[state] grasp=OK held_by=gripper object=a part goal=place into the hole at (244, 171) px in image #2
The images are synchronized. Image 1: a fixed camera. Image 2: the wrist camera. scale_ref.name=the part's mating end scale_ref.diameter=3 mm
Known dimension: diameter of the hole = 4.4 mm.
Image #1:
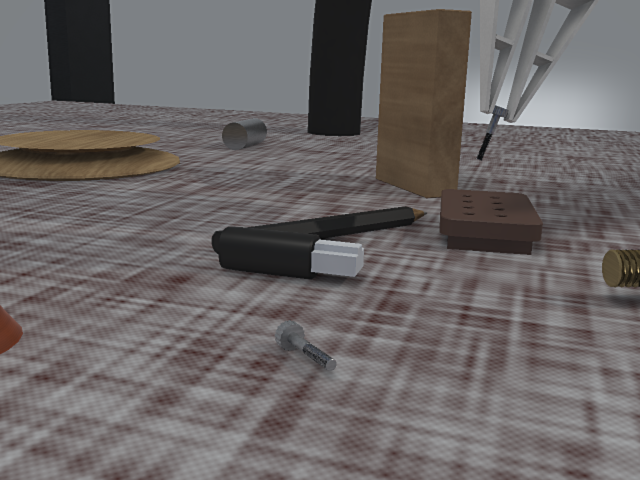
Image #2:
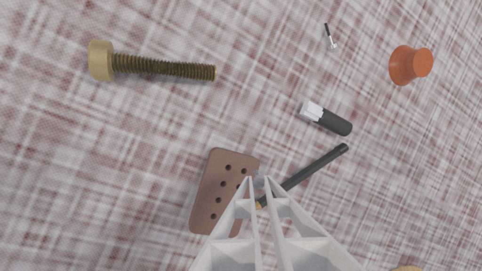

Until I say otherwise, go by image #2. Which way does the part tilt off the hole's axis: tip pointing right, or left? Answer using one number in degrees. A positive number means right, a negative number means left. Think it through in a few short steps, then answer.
Tip at [255, 171]
20 mm back along its center line: [258, 182]
If it were straight, that would be at [269, 181]
The difference has a component of 10.4 px left
At about 1.65 px/mm, that's 10.4 / 1.65 = 6.3 mm
Its back end leans asin(6.3 / 20) = 18° that way, so its tip points right
Answer: 18
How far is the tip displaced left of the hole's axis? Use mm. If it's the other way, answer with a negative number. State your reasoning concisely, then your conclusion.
Tip at [255, 171], hole at [244, 171]
Gap along the axis ≈ 22.5 mm
Pushed straight in, it lands at [244, 163]
Its miss has a component of 0.1 px right
Scale that way ≈ 1.28 px/mm
Offset = 0.1 / 1.28 = 0.1 mm
Answer: -0.1
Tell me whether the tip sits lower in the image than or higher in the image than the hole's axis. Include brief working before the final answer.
Tip at [255, 171], hole at [244, 171]
Gap along the axis ≈ 22.5 mm
Pushed straight in, it lands at [244, 163]
Its miss has a component of 8.0 px up in the image
Scale that way ≈ 1.31 px/mm
Offset = 8.0 / 1.31 = 6.1 mm
Answer: higher
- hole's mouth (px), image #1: [468, 213]
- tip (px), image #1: [478, 159]
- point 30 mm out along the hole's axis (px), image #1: [475, 138]
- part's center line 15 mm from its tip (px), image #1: [493, 122]
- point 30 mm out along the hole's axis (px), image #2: [260, 184]
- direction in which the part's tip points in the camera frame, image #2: [0.00, -0.16, 0.99]
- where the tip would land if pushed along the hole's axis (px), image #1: [473, 216]
